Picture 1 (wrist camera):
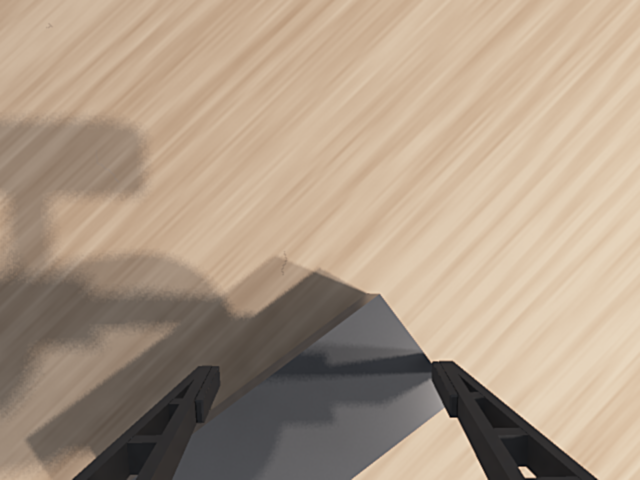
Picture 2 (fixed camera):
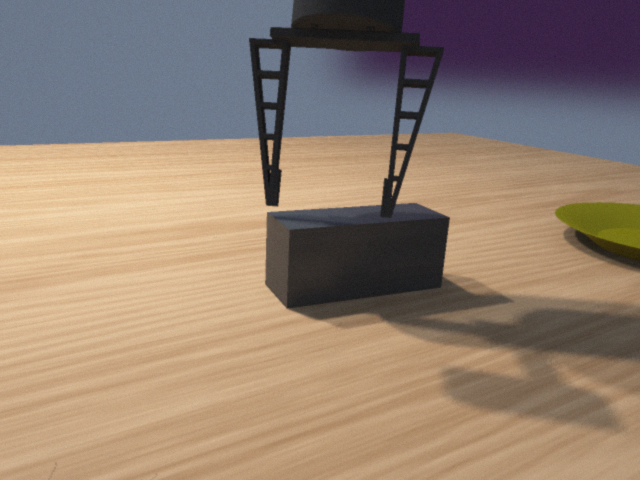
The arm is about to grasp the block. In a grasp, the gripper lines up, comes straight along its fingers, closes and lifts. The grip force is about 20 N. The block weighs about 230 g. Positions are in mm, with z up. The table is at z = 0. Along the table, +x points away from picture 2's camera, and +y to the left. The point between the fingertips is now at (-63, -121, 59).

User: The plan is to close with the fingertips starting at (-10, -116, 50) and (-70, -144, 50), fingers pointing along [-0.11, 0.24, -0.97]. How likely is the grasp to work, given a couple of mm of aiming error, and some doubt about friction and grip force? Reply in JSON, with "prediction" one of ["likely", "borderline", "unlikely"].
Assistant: {"prediction": "borderline"}
